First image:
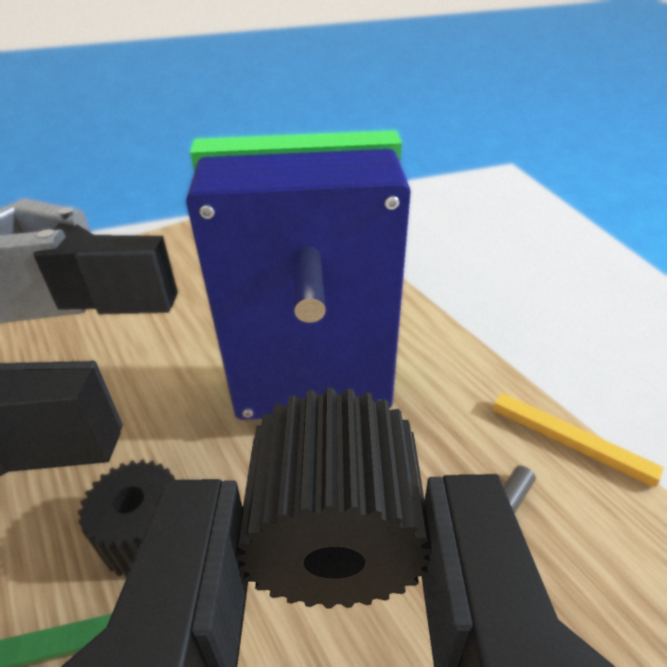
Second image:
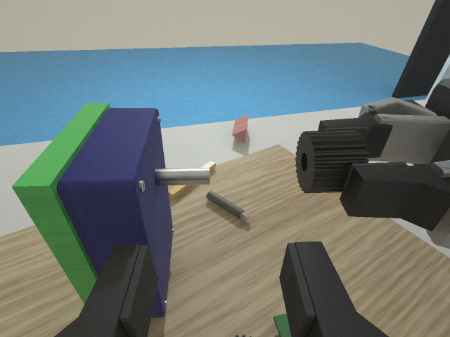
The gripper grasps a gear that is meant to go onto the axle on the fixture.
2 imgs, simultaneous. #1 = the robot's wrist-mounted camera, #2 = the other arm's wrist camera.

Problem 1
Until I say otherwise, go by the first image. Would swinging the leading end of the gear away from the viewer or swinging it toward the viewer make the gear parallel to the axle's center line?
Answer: Toward
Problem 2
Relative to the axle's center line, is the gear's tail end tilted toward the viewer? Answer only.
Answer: Yes
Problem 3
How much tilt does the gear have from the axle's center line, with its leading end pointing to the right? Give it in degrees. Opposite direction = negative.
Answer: +4
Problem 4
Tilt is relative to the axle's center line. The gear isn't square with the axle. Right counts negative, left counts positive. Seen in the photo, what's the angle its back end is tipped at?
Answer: 4°
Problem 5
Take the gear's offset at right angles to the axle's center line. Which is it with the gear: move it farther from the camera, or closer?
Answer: Move it farther from the camera, 5.0 mm.
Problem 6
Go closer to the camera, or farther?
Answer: Farther.
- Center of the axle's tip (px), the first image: [310, 310]
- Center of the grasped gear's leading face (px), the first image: [334, 445]
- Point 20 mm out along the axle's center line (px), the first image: [313, 364]
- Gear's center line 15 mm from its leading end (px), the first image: [334, 516]
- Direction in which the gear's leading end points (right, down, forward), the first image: [-0.01, -0.61, 0.79]
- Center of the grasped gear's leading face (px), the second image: [304, 162]
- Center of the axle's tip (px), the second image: [209, 176]
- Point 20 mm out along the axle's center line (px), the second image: [250, 175]
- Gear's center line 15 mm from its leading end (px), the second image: [334, 161]
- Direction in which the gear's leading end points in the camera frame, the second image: [-1.00, 0.03, 0.01]
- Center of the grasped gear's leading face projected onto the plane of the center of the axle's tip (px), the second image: [209, 163]
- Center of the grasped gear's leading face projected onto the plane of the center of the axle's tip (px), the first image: [321, 295]
